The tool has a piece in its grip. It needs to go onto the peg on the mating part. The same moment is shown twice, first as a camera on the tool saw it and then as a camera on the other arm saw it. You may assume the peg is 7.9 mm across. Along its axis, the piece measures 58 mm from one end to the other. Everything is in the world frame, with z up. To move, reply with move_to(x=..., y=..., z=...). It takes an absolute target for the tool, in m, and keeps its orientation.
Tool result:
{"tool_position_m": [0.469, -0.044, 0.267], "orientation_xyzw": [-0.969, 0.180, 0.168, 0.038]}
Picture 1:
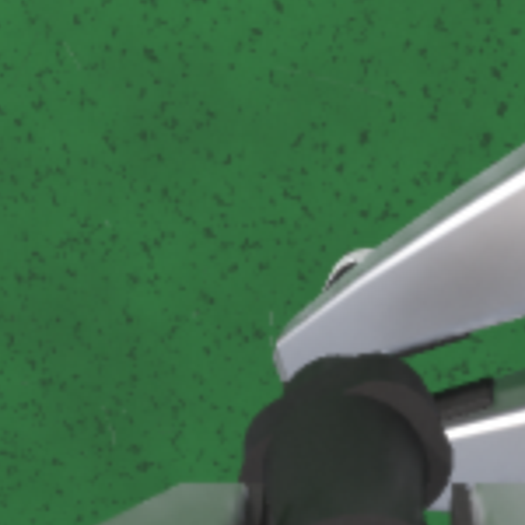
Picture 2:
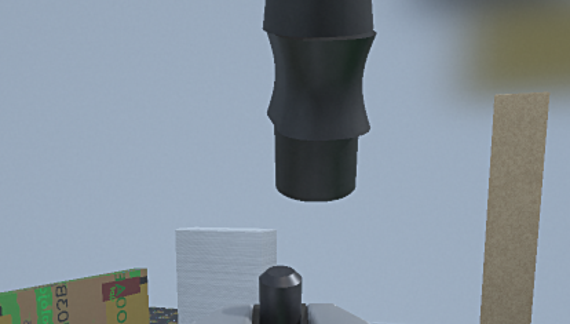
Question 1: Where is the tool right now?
[0.469, -0.044, 0.267]
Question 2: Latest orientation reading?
[-0.969, 0.180, 0.168, 0.038]
